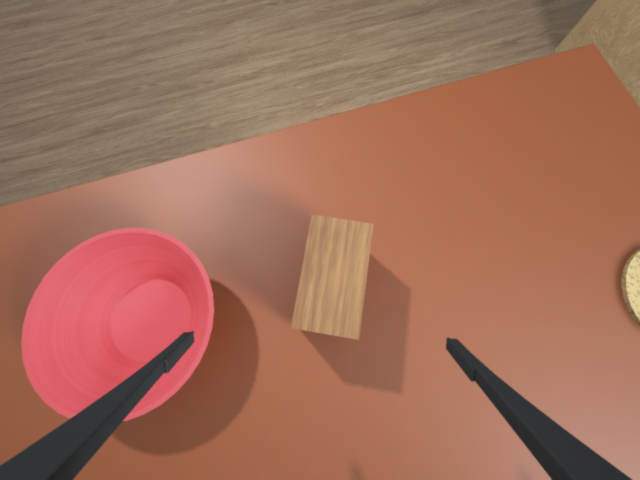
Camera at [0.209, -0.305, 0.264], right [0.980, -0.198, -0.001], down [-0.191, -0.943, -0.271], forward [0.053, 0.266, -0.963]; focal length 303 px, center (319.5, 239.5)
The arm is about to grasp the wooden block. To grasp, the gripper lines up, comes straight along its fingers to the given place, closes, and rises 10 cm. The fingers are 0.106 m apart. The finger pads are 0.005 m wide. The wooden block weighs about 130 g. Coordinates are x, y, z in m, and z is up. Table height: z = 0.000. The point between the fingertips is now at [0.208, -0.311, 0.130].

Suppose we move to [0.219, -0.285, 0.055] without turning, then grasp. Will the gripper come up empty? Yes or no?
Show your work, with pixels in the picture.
Open fingertips: [250, 291] and [406, 295]
Their height above the table: 0.055 m
Way in: clear.
The fingers overlap it by 0.009 m from their tips.
Width at the pads: 0.045 m
Once gripped, the pads press on it about 10° from head-on.
Weight: about 130 g
Center of mass: [332, 280]
The pads can hold that.
Answer: No

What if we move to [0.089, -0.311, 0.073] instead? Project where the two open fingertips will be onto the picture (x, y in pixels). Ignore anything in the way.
[29, 375] and [210, 380]

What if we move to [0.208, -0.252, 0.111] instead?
[199, 222] and [397, 226]

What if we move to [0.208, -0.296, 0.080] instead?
[225, 308] and [404, 312]

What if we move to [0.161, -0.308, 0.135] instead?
[73, 354] and [336, 361]

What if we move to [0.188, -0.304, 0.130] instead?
[146, 331] and [396, 337]

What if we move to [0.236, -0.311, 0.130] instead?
[258, 323] and [508, 329]

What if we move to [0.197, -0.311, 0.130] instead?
[168, 341] and [420, 348]

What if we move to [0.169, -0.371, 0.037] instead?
[198, 438] and [360, 442]
